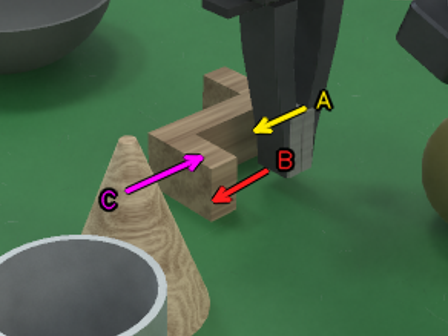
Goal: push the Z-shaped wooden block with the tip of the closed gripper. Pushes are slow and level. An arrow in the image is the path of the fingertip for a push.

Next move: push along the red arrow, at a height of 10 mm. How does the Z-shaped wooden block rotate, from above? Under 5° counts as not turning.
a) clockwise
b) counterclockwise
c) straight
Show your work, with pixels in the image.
The push goes from (266, 170) to (215, 200).
In the image, it goes mostly left.
The center of mass is at (218, 138). Projected to the push's height, it's at (218, 147).
The push's line passes below the center of mass.
Pushing left, below the center of mass, turns it clockwise.
Answer: a
